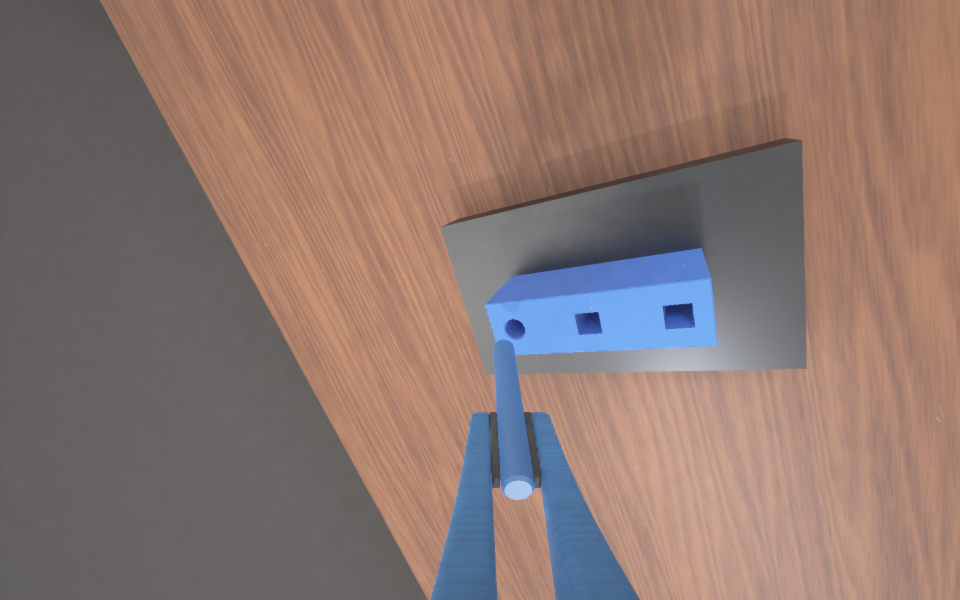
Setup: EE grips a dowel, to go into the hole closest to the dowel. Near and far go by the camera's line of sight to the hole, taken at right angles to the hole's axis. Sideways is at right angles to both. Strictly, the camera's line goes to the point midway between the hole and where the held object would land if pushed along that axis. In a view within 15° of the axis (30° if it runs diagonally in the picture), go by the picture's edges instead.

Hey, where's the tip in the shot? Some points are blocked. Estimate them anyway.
(503, 347)
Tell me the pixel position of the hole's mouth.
(514, 329)
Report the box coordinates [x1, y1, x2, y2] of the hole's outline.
[504, 319, 524, 338]
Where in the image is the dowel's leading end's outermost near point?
(507, 341)
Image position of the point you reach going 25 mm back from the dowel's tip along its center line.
(507, 385)
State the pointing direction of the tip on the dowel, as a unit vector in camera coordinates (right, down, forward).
[0.00, -0.42, 0.91]
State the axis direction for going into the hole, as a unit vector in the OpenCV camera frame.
[0.40, -0.39, 0.83]
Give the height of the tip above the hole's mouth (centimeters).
1.67
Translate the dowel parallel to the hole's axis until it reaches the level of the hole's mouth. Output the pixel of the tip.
(516, 329)
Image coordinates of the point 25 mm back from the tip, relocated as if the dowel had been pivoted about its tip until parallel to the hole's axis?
(479, 381)
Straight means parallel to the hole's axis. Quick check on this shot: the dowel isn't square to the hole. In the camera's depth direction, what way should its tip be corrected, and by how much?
Toward the camera, 12°
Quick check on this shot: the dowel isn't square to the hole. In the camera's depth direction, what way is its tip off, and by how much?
Away from the camera, 12°
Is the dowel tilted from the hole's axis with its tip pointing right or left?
left
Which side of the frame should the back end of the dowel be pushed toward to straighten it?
Left
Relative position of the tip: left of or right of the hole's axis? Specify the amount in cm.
0.06 cm right
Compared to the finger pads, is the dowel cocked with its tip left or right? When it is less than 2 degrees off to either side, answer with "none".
none
